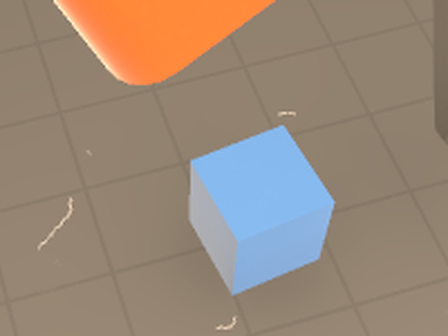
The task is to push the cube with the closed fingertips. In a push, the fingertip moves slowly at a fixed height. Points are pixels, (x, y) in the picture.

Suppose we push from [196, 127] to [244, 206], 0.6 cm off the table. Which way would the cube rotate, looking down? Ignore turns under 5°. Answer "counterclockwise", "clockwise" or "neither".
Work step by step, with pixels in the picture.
In the picture, it goes mostly down.
The center of mass is at [257, 212]. Projected to the push's height, it's at [255, 225].
The push's line passes through the center of mass.
Pushing down, through the center of mass, slides it with almost no turn.
Answer: neither
